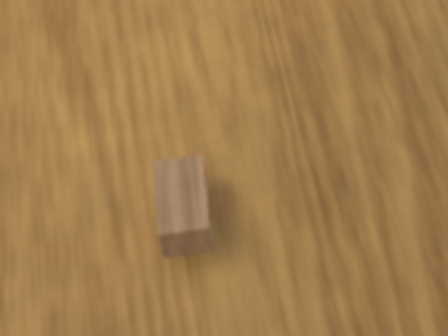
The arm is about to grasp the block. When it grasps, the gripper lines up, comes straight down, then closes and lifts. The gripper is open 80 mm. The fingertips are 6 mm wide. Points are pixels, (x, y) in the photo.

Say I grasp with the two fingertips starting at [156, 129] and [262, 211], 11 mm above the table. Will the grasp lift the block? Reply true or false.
false
